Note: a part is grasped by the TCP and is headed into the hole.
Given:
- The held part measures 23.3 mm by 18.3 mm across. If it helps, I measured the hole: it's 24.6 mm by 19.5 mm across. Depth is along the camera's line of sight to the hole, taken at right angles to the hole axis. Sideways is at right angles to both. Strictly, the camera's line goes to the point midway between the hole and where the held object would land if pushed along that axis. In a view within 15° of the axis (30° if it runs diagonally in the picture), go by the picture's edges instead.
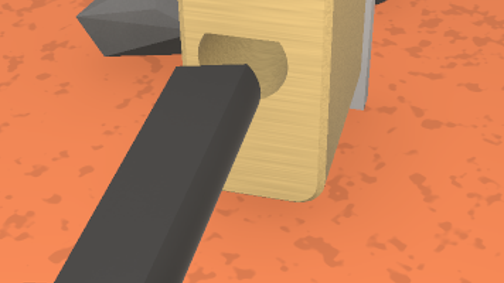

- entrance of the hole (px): (242, 61)
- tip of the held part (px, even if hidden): (218, 84)
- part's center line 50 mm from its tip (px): (155, 211)
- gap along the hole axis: 9.9 mm
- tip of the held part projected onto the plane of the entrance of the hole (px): (228, 64)
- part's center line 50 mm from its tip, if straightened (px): (154, 208)
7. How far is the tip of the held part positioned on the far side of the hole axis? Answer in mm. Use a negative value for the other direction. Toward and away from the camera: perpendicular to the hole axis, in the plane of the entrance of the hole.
2.9
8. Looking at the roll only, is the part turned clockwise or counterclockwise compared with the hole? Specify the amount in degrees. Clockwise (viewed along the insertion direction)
counterclockwise, 10 deg
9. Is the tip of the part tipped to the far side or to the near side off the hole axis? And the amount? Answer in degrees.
near side, 1 deg
